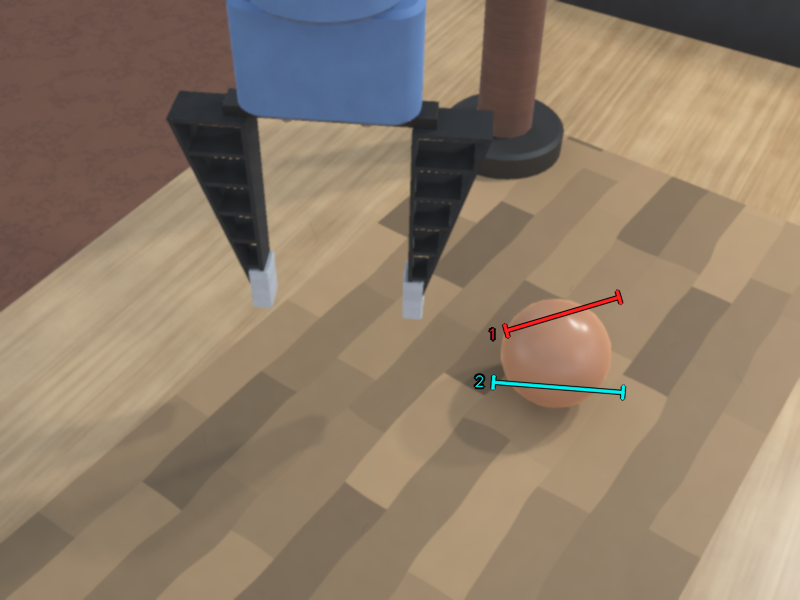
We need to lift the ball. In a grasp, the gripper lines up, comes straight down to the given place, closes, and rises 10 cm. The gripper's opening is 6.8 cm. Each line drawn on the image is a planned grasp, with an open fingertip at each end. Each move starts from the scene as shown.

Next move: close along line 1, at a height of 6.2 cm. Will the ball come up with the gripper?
No

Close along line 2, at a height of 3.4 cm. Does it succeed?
No
